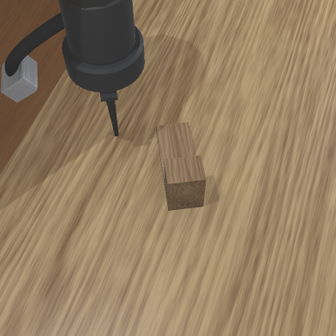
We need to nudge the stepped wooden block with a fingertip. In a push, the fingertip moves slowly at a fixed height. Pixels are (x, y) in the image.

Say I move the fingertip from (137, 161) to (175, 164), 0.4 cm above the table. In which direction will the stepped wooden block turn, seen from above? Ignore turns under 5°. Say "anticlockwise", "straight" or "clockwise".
clockwise
